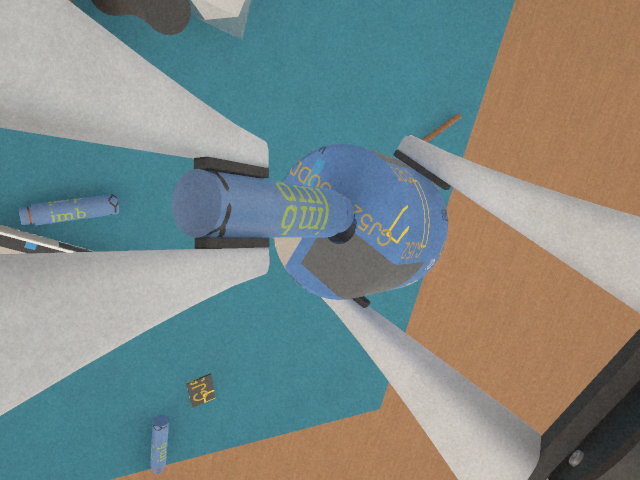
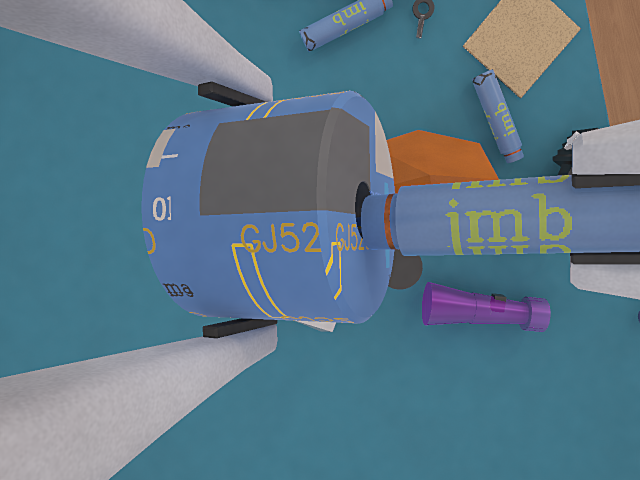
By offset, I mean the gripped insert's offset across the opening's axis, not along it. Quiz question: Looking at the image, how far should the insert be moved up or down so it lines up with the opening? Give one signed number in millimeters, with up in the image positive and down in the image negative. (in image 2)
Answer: +2.6 mm
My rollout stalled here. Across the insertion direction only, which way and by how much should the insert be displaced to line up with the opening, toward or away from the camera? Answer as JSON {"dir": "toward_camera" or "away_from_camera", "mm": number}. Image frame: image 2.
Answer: {"dir": "toward_camera", "mm": 1.7}
